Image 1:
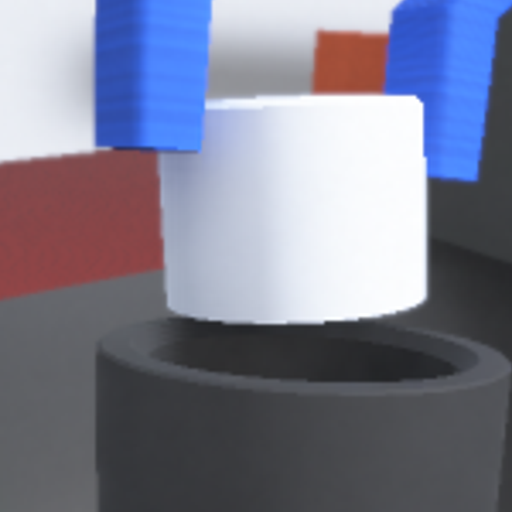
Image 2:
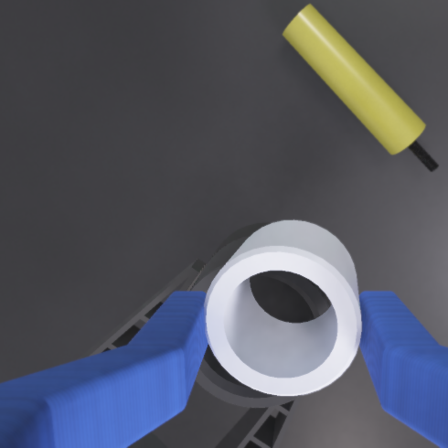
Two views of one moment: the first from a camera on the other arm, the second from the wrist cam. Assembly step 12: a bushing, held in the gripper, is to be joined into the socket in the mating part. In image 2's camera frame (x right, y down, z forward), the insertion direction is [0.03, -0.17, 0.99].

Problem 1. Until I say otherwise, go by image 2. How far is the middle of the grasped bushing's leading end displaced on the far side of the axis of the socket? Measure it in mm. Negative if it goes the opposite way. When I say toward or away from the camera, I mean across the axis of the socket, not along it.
-20
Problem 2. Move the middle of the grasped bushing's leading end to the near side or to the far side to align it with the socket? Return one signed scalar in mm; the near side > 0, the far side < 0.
-20
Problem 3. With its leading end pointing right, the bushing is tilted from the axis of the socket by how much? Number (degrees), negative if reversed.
+6
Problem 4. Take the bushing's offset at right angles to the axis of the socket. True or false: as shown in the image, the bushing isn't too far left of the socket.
True
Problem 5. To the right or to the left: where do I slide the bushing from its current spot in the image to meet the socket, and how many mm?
To the left, 9 mm
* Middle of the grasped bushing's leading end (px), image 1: [296, 296]
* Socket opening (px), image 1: [304, 344]
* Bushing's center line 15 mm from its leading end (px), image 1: [292, 188]
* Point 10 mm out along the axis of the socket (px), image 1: [309, 259]
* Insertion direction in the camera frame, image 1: [-0.05, 0.97, 0.25]
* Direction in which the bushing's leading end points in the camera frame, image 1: [0.03, 0.95, 0.30]
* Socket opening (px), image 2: [255, 336]
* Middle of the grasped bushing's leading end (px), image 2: [293, 281]
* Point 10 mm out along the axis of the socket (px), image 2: [251, 354]
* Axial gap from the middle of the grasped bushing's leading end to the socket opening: 3 mm
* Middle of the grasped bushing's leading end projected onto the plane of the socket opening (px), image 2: [293, 277]
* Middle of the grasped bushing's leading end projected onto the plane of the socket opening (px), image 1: [294, 317]
